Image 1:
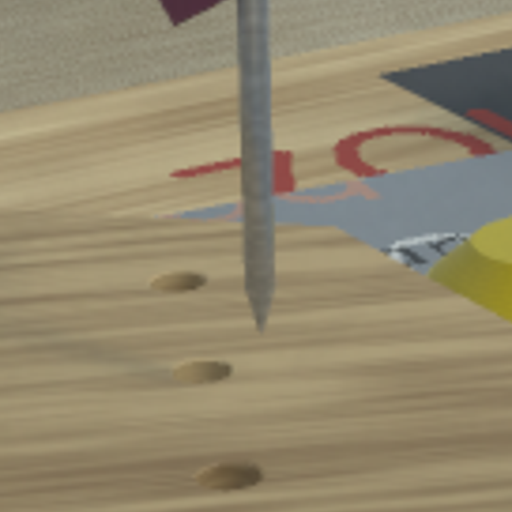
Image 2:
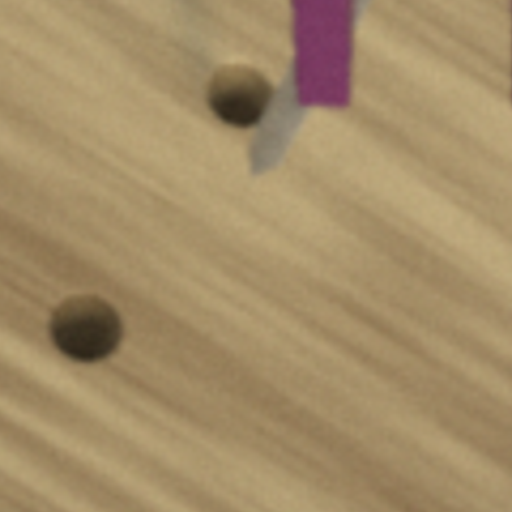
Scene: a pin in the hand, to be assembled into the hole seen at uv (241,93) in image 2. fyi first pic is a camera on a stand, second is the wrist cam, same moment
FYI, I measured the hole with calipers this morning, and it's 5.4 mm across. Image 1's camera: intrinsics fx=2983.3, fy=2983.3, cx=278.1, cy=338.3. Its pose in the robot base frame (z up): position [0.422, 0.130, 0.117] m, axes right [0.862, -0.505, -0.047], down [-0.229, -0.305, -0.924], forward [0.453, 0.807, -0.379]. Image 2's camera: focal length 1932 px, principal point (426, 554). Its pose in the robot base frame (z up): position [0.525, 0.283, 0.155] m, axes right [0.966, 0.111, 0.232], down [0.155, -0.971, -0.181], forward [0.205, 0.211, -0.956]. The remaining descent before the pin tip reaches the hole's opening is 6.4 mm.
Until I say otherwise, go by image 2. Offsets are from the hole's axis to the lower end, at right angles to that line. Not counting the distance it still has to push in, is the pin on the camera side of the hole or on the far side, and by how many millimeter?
On the camera side, 9 mm.

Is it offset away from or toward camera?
Toward

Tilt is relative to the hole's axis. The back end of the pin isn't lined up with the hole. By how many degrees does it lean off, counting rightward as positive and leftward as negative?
+3°

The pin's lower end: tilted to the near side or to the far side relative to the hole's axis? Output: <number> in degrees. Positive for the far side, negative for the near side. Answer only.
-5

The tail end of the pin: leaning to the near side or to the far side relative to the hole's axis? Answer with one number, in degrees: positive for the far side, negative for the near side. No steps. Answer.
5
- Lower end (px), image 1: (261, 332)
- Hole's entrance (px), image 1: (202, 370)
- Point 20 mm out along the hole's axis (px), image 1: (189, 158)
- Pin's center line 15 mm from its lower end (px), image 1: (256, 162)
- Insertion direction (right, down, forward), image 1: [0.05, 0.92, 0.38]
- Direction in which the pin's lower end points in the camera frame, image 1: [0.02, 0.96, 0.28]
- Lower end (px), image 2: (253, 175)
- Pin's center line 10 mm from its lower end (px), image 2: (286, 113)
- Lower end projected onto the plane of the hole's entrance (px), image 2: (241, 206)
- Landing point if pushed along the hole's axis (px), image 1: (265, 399)

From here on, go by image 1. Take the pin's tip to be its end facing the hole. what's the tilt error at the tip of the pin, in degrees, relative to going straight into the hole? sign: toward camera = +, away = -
+6°

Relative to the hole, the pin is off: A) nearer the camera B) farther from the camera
A

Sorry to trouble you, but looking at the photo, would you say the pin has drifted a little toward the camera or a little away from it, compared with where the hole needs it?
toward

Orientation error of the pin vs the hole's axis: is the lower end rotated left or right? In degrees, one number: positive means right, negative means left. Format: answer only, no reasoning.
-1
